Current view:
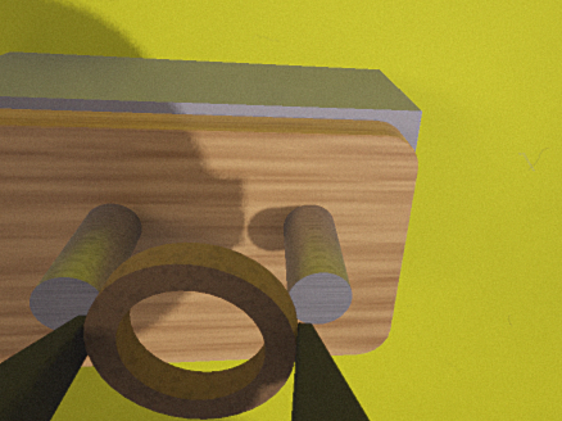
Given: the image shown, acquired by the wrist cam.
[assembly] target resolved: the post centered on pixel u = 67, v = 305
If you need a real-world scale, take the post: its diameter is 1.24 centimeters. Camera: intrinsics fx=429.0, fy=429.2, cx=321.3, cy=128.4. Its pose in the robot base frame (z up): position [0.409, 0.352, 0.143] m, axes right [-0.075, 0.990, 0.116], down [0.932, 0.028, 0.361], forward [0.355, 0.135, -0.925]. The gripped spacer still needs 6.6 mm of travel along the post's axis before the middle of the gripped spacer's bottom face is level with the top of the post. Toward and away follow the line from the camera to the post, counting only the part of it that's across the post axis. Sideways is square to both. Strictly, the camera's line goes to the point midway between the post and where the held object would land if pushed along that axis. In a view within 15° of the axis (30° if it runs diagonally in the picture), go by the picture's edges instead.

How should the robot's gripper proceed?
Swing the gripped spacer's back end 6 degrees right and 3 degrees towards the camera, pivoting on its leading end. Shift the gripped spacer 21.4 mm left and 9.9 mm away from the camera. Then push it straight on.
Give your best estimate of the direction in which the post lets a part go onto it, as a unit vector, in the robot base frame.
[0.00, 0.00, -1.00]
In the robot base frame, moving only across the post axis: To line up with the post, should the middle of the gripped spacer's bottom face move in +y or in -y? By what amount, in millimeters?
23.5 mm -y
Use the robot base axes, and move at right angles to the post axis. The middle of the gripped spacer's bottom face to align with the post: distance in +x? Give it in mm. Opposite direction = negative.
1.9
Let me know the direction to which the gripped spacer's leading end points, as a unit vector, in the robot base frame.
[-0.02, 0.11, -0.99]
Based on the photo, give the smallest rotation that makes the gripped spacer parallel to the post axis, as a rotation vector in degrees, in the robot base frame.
[-6, -1, 0]
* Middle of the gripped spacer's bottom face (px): (199, 322)
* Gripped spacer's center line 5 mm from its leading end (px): (191, 347)
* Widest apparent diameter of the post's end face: 76 px
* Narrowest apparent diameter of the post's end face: 54 px
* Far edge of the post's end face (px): (59, 331)
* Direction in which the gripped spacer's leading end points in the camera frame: [0.00, -0.38, 0.93]
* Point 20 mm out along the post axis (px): (2, 417)
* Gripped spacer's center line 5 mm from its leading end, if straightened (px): (195, 347)
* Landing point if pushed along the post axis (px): (205, 294)
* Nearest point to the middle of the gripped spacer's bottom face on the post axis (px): (50, 335)
